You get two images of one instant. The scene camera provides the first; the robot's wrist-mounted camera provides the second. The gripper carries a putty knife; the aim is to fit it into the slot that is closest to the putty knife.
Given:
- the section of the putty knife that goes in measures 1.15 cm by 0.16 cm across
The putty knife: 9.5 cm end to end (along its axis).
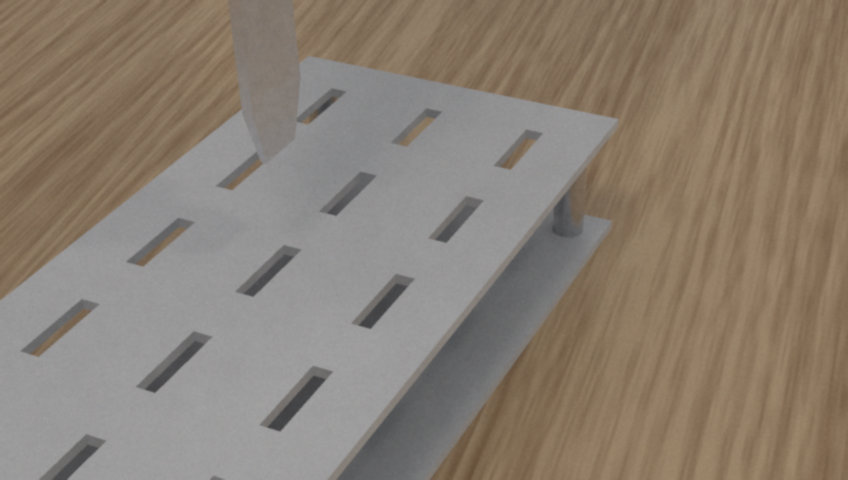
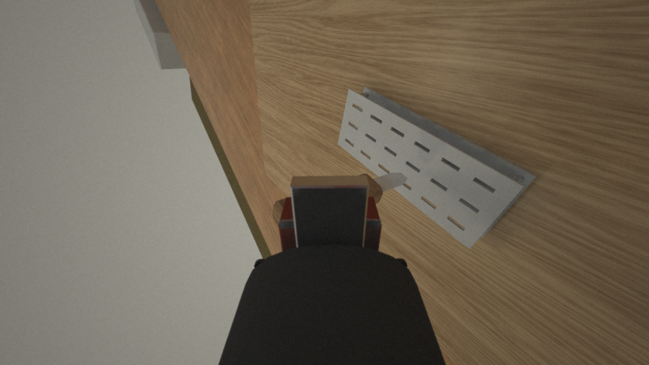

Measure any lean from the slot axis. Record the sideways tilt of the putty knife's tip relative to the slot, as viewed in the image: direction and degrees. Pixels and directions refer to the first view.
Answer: Right, 2.5°
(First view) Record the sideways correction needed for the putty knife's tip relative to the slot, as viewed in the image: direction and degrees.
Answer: Left, 2.5°
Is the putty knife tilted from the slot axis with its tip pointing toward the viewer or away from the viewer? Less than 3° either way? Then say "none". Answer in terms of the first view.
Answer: none
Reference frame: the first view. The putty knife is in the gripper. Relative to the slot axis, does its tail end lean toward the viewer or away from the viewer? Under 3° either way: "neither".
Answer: neither
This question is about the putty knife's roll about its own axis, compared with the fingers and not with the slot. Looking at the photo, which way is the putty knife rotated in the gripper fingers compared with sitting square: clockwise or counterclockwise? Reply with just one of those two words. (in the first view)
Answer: clockwise
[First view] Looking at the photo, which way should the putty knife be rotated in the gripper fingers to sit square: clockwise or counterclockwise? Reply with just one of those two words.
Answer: counterclockwise
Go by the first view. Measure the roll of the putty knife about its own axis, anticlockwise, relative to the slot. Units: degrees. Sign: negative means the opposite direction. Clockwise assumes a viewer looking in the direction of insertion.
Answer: -1.6
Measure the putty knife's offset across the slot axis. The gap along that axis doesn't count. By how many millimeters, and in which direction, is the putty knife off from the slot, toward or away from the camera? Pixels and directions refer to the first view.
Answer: 4.1 mm away from the camera
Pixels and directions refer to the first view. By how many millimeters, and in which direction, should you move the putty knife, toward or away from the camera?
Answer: 4.1 mm toward the camera
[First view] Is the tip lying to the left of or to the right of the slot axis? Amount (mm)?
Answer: right, 2.3 mm
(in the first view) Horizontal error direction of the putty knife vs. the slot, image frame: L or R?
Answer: R
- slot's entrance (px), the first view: (269, 270)
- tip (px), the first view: (278, 150)
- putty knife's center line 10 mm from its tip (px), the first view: (270, 81)
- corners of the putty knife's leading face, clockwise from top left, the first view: (261, 162), (290, 137), (295, 138), (266, 163)
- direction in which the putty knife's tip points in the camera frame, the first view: [0.05, 0.84, 0.53]
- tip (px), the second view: (404, 175)
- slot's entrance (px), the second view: (412, 166)
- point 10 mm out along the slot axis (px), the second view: (404, 170)
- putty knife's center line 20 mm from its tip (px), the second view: (384, 183)
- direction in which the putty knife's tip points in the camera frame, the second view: [0.81, -0.25, 0.53]
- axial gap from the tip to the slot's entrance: 15.8 mm
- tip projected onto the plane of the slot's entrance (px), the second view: (417, 170)
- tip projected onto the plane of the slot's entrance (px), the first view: (284, 252)
